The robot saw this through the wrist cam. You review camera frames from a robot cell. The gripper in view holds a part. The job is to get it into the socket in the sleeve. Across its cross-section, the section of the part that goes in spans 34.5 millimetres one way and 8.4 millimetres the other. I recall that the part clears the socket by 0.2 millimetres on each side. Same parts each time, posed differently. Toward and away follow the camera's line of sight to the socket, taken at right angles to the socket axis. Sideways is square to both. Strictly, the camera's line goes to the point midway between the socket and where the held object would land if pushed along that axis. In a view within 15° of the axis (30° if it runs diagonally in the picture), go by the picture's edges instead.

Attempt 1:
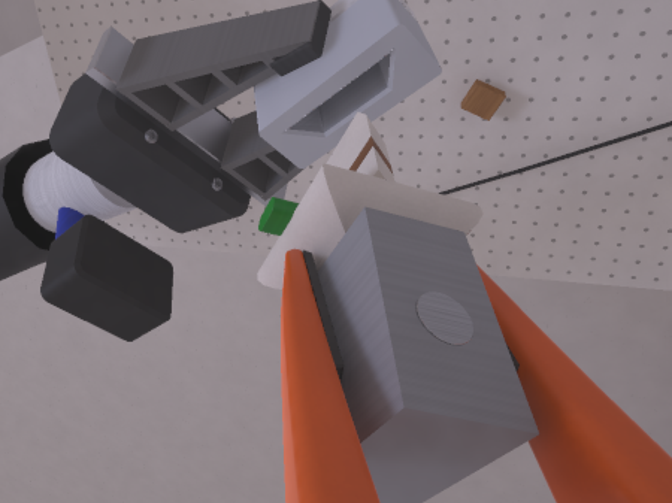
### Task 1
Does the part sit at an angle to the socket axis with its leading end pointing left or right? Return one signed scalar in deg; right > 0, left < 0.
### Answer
+3.1
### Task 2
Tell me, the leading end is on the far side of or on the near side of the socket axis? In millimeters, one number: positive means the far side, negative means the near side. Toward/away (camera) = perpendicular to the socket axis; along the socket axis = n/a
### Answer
-1.7
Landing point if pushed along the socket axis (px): (332, 103)
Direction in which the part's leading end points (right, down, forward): [0.05, -0.73, 0.68]

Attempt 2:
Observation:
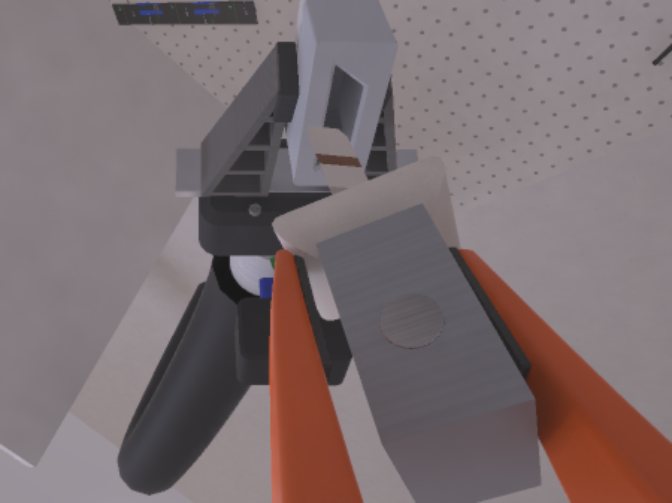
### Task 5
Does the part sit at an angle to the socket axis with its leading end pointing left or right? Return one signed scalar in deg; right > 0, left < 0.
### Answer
-6.9
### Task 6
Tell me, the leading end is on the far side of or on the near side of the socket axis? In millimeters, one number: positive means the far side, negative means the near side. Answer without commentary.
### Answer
-3.4
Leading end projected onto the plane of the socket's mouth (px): (324, 115)
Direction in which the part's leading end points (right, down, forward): [-0.12, -0.71, 0.69]
